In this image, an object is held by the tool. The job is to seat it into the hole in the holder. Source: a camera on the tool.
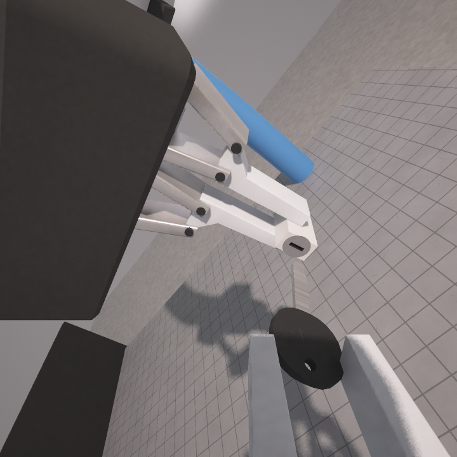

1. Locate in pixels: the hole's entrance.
(296, 246)
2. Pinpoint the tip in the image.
(299, 263)
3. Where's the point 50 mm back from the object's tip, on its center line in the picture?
(308, 367)
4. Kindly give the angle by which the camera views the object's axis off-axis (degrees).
38.8°
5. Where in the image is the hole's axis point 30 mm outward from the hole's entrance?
(303, 293)
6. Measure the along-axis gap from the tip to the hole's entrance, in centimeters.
1.2 cm
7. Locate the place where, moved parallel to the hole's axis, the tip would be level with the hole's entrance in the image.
(296, 246)
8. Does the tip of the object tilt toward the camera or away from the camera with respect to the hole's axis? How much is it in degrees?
Away, 3.2°
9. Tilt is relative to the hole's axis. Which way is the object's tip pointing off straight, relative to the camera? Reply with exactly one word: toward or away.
away
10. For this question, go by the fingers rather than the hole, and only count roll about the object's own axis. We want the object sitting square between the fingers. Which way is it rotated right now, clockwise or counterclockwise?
Right now it's rotated clockwise, by 23.6°.
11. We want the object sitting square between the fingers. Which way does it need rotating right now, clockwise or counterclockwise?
It needs rotating counterclockwise, by 23.6°.
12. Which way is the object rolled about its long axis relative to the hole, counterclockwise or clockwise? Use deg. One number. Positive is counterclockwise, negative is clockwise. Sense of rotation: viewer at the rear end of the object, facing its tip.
4.2
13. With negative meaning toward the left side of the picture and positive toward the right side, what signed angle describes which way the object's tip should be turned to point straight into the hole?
-2.5°
